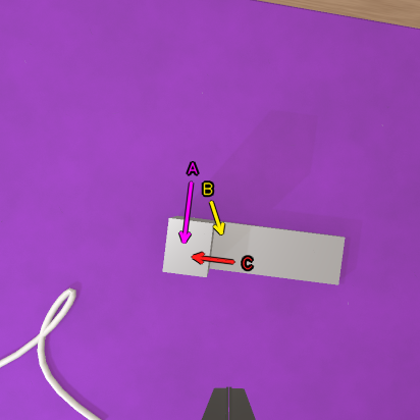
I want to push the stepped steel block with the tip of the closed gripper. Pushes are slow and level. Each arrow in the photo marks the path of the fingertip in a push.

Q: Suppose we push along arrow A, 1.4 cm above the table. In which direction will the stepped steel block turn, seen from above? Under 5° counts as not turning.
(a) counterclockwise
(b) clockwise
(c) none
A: a
